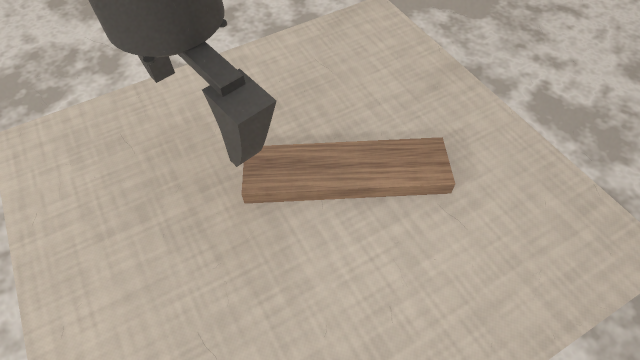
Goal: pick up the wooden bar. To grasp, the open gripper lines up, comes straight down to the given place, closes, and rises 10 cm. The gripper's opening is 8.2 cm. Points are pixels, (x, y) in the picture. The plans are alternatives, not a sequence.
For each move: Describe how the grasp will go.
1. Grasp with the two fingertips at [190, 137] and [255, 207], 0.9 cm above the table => A finger catches its edge, and pushes it aside.
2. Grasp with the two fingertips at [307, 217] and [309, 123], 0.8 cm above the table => It's held firmly, and lifts cleanly.
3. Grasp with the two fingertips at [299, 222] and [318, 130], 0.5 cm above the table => It's held firmly, and lifts cleanly.
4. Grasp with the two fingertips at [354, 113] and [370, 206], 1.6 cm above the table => The fingers miss it, and close on air.
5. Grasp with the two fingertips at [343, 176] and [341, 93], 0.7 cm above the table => A finger hits the wooden bar on the way in.
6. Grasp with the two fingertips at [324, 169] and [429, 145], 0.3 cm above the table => A finger hits the wooden bar on the way in.
